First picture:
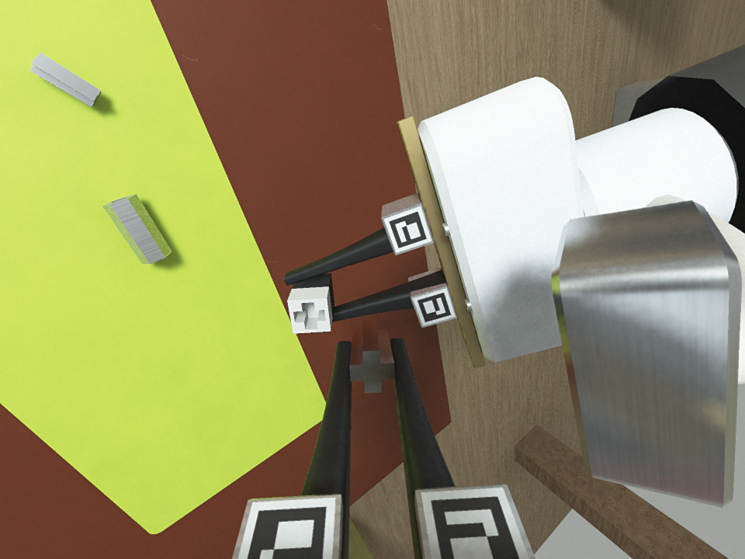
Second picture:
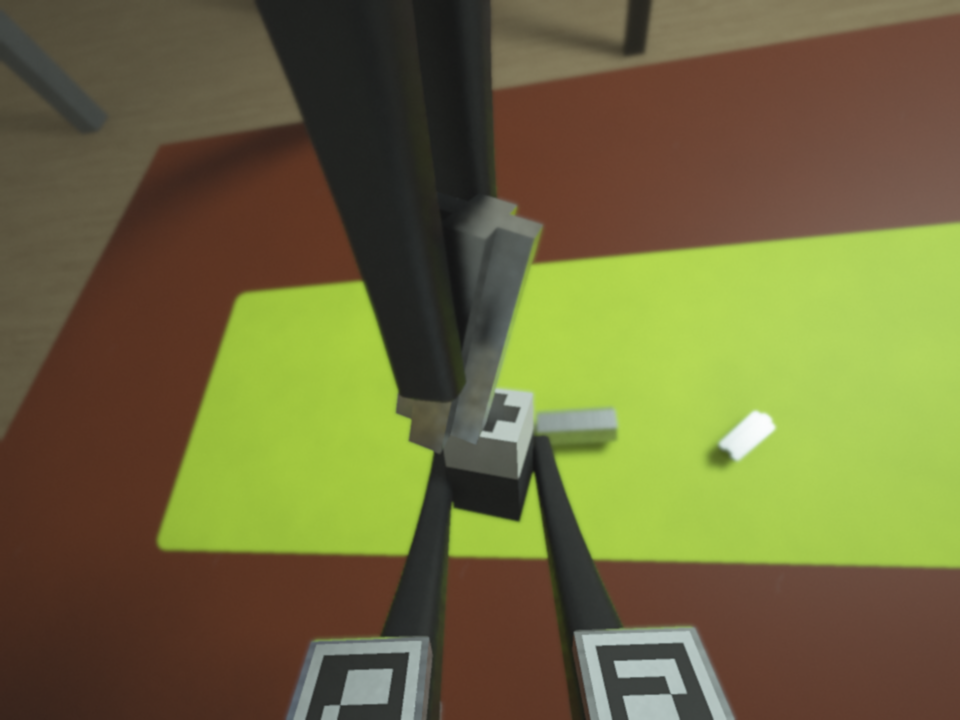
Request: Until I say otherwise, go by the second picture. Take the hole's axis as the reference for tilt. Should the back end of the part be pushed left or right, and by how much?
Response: Left, 15°

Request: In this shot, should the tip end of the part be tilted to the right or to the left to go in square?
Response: It should be tilted to the right.

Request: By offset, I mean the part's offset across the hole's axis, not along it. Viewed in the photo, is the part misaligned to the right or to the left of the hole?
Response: Left

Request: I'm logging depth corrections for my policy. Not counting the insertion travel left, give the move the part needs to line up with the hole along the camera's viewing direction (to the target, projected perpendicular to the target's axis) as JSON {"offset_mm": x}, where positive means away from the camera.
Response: {"offset_mm": 24.0}

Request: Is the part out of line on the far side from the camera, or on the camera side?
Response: On the camera side, 24.0 mm.

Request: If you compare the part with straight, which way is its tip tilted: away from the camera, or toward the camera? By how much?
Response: Away from the camera, 6 degrees
